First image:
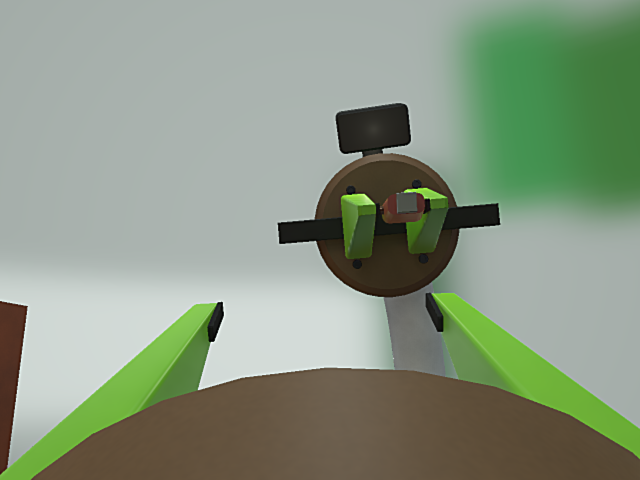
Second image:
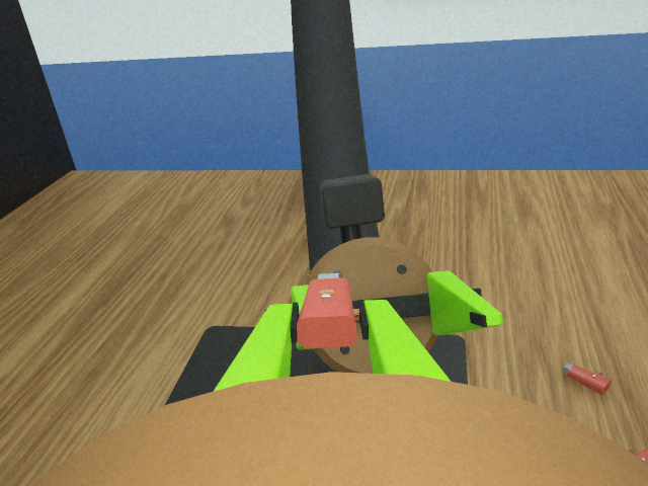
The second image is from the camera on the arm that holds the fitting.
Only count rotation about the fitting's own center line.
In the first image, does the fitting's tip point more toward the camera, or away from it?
toward
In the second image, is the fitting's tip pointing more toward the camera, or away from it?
away
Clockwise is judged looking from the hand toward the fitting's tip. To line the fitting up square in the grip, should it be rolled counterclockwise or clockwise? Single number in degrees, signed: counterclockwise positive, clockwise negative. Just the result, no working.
-1
